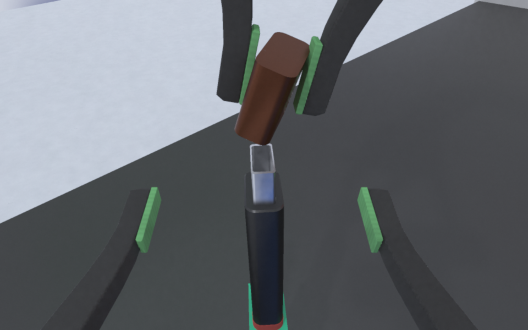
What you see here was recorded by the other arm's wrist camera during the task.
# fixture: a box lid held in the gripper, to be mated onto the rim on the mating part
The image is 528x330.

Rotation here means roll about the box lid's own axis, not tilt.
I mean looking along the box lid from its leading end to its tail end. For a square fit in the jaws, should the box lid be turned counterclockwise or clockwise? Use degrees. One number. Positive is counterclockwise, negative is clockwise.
-18.8

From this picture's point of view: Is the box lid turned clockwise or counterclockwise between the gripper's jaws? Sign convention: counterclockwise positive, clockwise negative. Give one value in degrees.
-18.8

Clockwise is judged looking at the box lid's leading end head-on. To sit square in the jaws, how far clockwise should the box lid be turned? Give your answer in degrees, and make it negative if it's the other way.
18.8

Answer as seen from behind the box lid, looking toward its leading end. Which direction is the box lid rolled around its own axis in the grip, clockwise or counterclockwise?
clockwise
